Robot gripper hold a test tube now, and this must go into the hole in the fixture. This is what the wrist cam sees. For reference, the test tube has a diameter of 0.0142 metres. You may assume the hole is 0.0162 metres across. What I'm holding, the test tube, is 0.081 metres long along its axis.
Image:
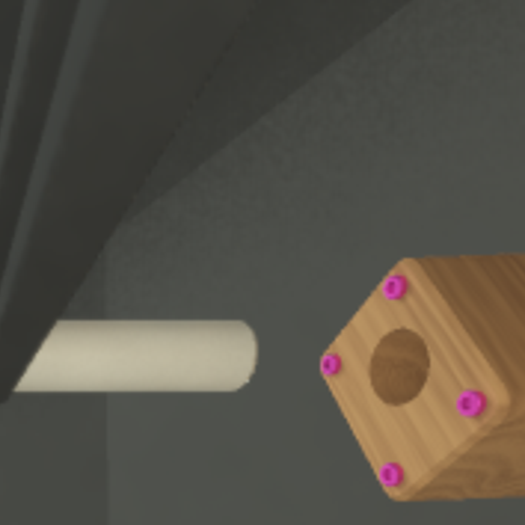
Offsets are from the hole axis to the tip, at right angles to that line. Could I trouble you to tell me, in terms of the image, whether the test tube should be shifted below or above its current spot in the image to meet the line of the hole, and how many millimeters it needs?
Below, 4 mm

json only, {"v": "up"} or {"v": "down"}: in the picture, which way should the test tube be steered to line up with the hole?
{"v": "down"}

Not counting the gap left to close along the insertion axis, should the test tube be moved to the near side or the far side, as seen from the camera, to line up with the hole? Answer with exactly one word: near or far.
far

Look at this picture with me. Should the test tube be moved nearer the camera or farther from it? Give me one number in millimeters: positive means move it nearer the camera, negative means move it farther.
-6 mm

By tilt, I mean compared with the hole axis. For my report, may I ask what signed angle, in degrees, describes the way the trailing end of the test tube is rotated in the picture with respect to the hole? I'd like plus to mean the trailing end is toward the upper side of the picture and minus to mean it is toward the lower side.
+2°

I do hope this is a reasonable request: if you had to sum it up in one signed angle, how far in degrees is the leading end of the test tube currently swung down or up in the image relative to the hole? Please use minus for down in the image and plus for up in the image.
-2°
